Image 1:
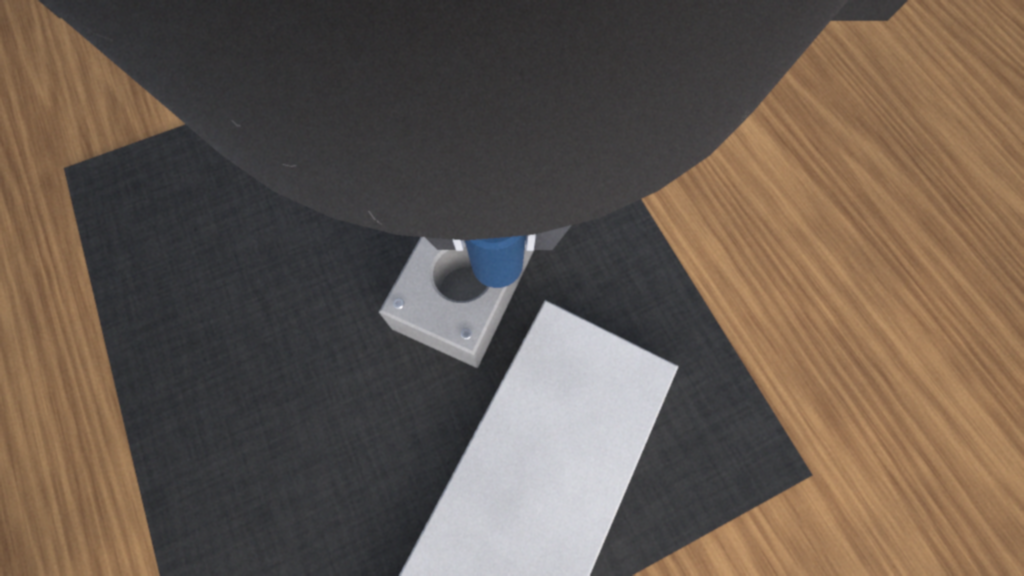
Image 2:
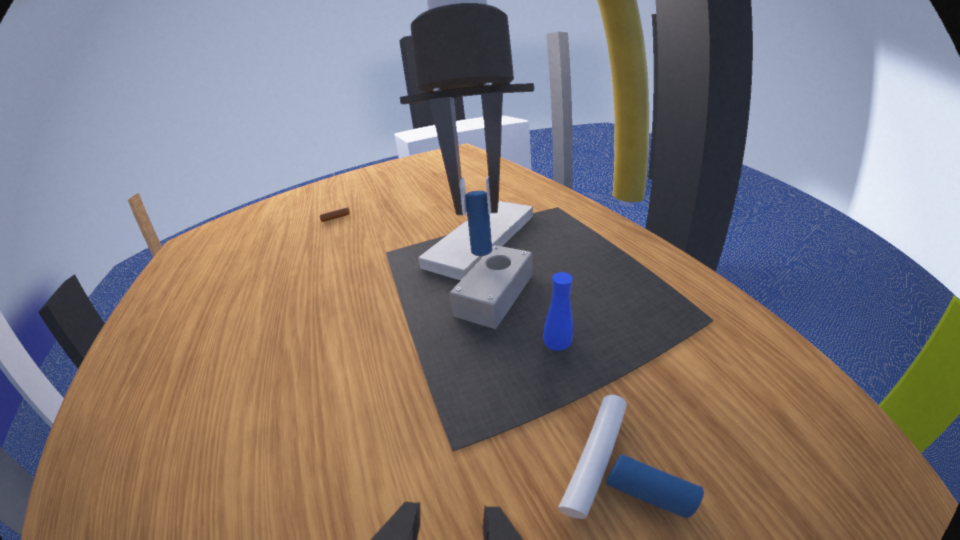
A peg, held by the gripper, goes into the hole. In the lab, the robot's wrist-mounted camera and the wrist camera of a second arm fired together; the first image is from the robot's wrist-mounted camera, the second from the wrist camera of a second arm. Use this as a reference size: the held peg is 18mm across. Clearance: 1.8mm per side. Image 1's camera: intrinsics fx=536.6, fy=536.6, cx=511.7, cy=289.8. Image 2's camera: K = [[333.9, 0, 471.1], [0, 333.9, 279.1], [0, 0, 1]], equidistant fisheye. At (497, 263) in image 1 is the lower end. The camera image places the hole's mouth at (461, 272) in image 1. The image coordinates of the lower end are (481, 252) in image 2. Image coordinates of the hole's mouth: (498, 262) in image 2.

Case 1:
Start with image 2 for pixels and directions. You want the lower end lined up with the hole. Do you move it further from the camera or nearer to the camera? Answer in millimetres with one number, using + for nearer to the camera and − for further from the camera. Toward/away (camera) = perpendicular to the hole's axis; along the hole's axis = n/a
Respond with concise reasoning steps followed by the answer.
Image 2: lower end at (481, 252), hole at (498, 262)
Image 1: lower end at (497, 263), hole at (461, 272)
Let g be the gap along the axis, d the offset away from image 2's camera, and s the offset to the right in image 2
s ≈ -13.2 mm
In image 2 it looks 9.1 mm out along the axis: 0.84 g + 0.54 d + 0.01 s = 9.1
In image 1 it looks 0.3 mm out along the axis: 0.37 g - 0.92 d + 0.13 s = 0.3
Solving: g = 9.9 mm, d = 1.8 mm
So: 1.8
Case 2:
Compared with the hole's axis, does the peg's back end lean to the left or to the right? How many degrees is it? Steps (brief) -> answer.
Lower end at (481, 252)
50 mm back along its center line: (476, 194)
If it were straight, that would be at (475, 196)
The difference has a component of 1.0 px to the right
At about 1.3 px/mm, that's 1.0 / 1.3 = 0.8 mm
Its back end leans asin(0.8 / 50) = 1° that way, so its lower end points to the left
So: right, 1°
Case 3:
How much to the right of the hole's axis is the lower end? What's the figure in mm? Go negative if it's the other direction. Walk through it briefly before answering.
Lower end at (481, 252), hole at (498, 262)
Gap along the axis ≈ 9.9 mm
Pushed straight in, it lands at (482, 262)
Its miss has a component of 15.6 px to the left
Scale that way ≈ 1.18 px/mm
Offset = 15.6 / 1.18 = 13.2 mm
So: -13.2
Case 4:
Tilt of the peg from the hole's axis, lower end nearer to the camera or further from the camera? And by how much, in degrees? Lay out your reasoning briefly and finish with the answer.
Lower end at (481, 252)
50 mm back along its center line: (476, 194)
If it were straight, that would be at (475, 196)
The difference has a component of 3.0 px further from the camera
At about 0.46 px/mm, that's 3.0 / 0.46 = 6.5 mm
Its back end leans asin(6.5 / 50) = 7° that way, so its lower end points nearer to the camera
So: nearer, 7°
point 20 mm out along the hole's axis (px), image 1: (457, 251)
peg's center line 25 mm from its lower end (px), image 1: (495, 243)
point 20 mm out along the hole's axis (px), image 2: (496, 241)
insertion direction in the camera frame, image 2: [0.11, 0.81, 0.57]
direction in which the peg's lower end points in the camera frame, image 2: [0.09, 0.88, 0.46]
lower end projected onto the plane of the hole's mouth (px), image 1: (497, 274)
